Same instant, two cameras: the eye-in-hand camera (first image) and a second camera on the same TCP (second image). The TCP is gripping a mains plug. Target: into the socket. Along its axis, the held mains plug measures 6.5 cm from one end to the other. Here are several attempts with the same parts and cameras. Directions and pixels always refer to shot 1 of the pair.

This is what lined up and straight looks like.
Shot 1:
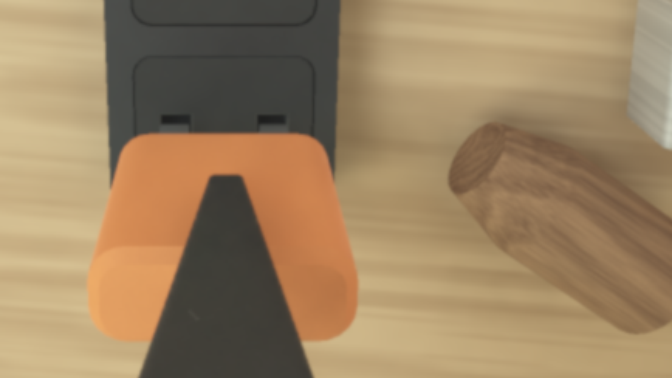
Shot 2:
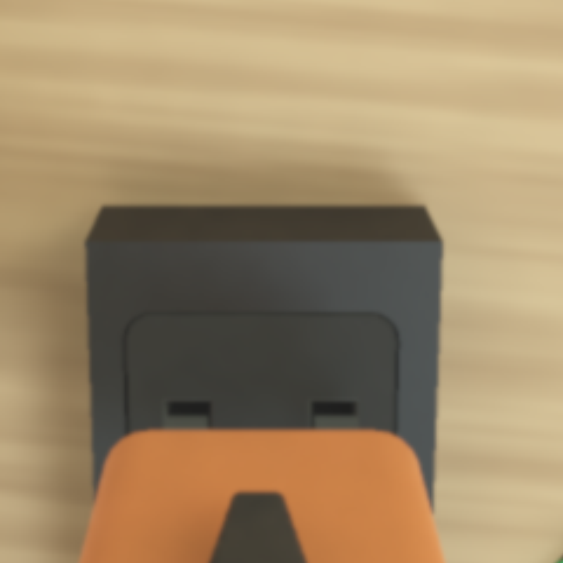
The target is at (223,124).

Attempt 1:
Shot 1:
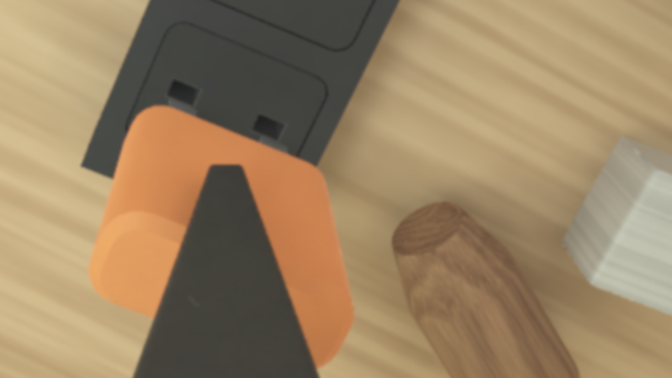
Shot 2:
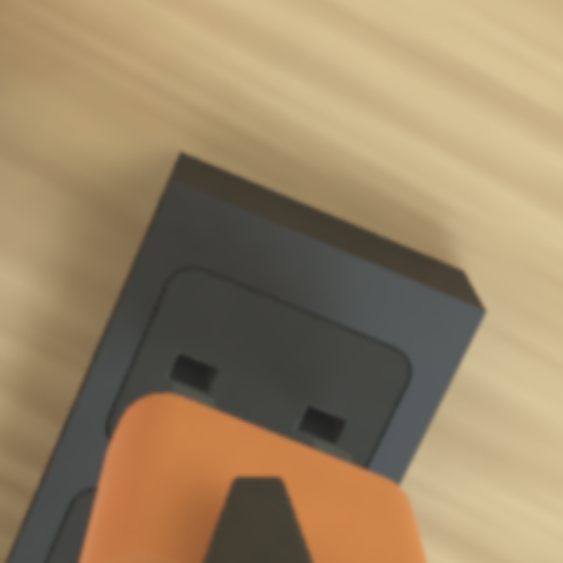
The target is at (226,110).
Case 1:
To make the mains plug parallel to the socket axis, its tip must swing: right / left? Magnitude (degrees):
0°

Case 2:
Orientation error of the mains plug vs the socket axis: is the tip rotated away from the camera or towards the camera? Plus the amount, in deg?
0°

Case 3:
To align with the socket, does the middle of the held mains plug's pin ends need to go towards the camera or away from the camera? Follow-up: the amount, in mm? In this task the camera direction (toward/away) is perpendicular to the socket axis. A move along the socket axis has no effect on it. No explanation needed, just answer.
0.0 mm

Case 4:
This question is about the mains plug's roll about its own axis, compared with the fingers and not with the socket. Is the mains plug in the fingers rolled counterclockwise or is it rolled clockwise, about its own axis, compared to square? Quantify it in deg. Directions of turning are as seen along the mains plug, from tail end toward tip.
23° clockwise

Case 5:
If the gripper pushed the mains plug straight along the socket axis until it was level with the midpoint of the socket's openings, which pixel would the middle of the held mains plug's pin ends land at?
(225,110)

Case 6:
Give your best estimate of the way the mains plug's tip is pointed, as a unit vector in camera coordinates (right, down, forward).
[0.01, -0.26, 0.97]

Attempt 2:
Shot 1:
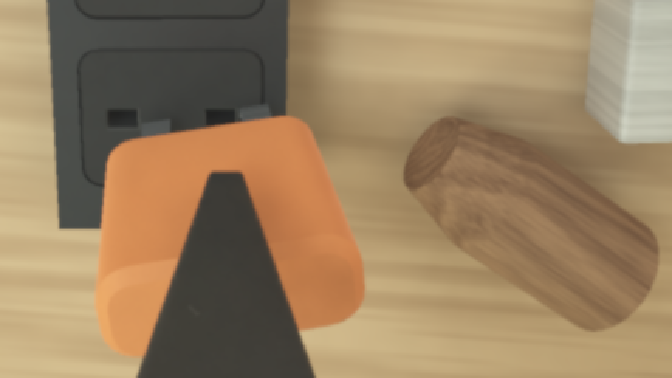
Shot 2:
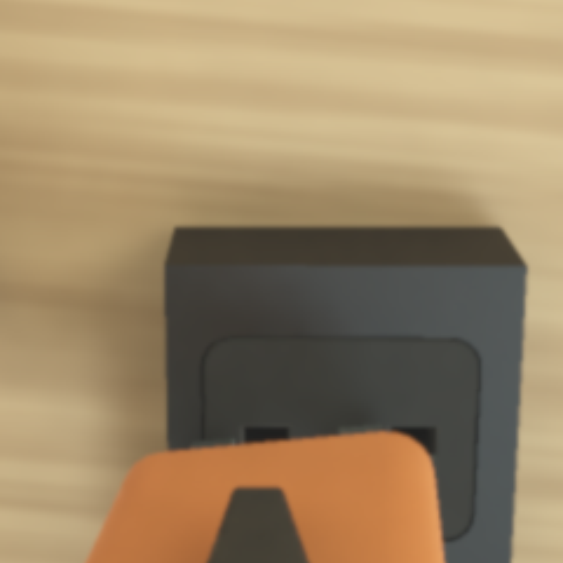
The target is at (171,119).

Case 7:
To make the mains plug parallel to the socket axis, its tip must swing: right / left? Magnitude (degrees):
5° right

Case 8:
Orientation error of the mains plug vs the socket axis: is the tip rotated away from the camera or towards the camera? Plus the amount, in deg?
2° towards

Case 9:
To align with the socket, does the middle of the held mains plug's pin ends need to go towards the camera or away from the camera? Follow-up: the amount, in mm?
0.7 mm away

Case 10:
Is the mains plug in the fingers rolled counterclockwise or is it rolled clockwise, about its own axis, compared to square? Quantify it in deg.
8° counterclockwise

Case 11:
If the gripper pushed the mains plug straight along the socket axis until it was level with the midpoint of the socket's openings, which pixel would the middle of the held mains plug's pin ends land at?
(206,119)

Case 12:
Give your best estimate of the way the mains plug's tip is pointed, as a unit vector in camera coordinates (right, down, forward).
[-0.09, -0.30, 0.95]

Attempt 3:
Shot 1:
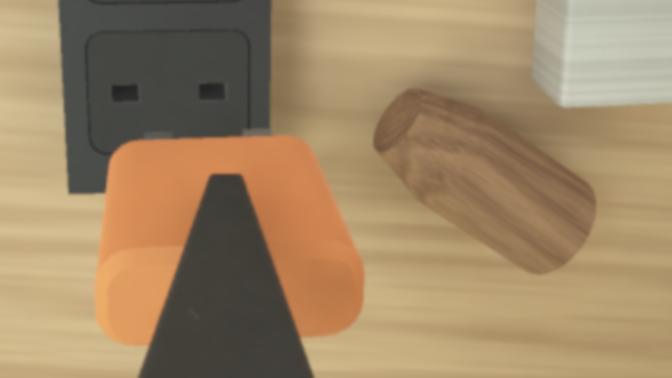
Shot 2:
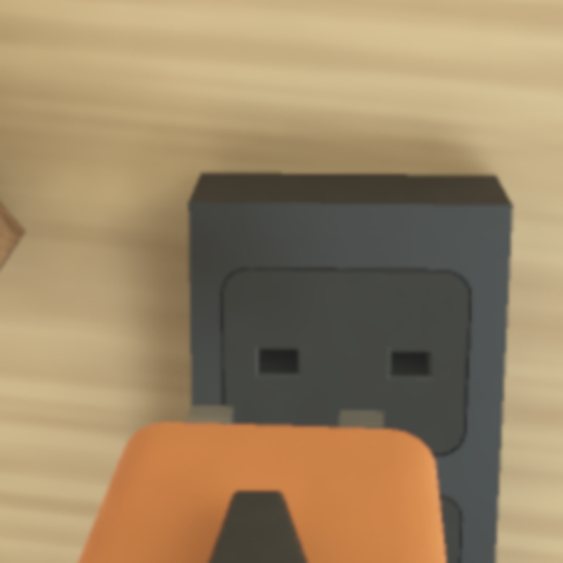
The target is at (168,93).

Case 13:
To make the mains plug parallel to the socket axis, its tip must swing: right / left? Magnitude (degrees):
2° right

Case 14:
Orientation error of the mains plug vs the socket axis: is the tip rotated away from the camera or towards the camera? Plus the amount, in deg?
1° away

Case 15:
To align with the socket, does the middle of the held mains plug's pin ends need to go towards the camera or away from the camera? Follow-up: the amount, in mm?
1.1 mm towards

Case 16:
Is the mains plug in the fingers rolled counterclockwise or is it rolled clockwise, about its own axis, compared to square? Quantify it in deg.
0°

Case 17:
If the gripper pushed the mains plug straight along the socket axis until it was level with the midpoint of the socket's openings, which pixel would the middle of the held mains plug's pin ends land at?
(204,96)

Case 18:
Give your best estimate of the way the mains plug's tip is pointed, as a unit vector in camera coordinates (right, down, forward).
[-0.08, -0.23, 0.97]

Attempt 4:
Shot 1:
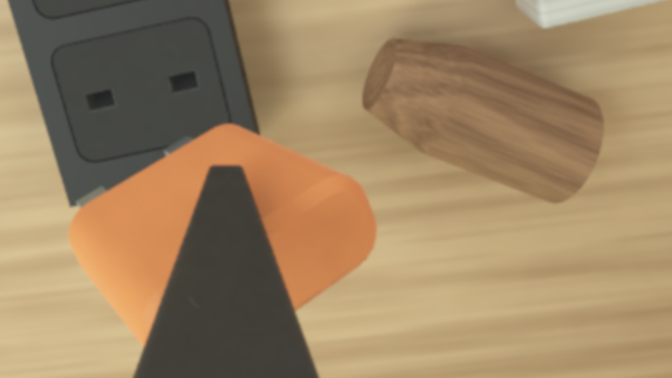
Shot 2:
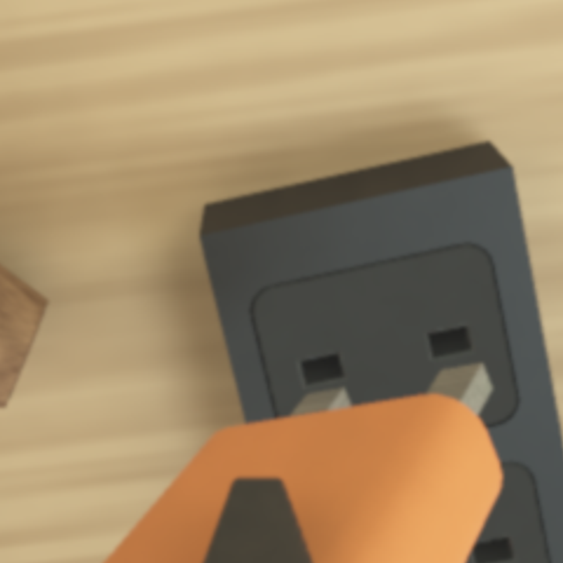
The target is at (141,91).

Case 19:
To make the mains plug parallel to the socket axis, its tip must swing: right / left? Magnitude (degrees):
21° right

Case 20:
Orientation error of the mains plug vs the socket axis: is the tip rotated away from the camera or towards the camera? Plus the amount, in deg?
16° away

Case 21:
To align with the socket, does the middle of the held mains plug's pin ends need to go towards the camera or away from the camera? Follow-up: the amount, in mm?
6.5 mm towards

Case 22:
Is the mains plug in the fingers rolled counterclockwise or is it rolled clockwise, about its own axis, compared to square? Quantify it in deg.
20° counterclockwise

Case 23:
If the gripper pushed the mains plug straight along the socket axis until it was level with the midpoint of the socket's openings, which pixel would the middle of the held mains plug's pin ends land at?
(148,117)

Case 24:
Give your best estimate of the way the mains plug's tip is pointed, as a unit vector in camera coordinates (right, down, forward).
[-0.42, -0.06, 0.91]

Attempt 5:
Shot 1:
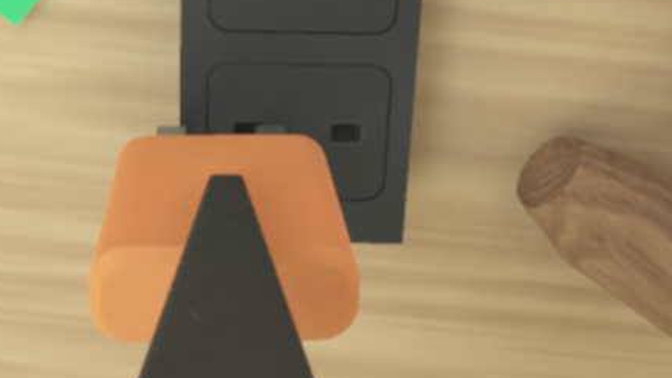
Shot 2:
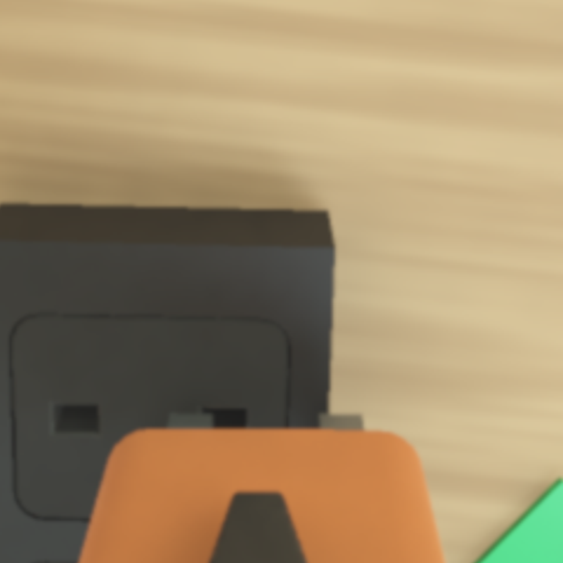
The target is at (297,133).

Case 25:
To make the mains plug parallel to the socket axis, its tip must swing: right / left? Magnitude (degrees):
0°

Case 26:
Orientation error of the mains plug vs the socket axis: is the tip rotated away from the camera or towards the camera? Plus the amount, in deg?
0°

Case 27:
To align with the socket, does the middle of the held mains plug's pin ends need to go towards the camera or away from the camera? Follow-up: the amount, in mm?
2.2 mm away

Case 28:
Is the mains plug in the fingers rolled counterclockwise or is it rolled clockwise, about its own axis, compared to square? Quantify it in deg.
0°

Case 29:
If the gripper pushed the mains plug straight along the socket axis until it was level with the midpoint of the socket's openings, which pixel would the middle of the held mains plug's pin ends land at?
(220,132)

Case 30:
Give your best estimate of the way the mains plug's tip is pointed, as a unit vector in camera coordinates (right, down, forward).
[-0.01, -0.25, 0.97]
